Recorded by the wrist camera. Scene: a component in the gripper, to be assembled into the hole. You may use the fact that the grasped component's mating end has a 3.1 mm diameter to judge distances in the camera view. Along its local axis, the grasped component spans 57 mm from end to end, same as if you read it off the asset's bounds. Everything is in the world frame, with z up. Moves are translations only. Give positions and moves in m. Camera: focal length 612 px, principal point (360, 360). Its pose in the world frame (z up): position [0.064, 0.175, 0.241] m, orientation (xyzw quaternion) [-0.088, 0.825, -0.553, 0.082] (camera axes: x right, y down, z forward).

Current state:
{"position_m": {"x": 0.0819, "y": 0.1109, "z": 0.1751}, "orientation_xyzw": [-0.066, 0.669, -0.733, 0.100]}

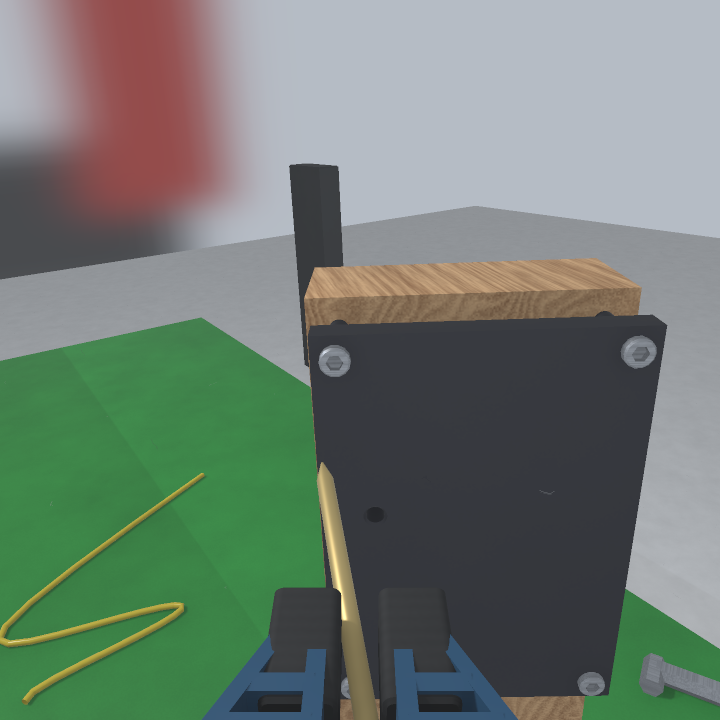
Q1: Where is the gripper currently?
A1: {"x": 0.0819, "y": 0.1109, "z": 0.1751}

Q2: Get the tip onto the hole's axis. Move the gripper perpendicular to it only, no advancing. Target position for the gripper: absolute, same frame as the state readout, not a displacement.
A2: {"x": 0.0726, "y": 0.1088, "z": 0.1473}

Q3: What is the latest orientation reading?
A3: [-0.066, 0.669, -0.733, 0.100]
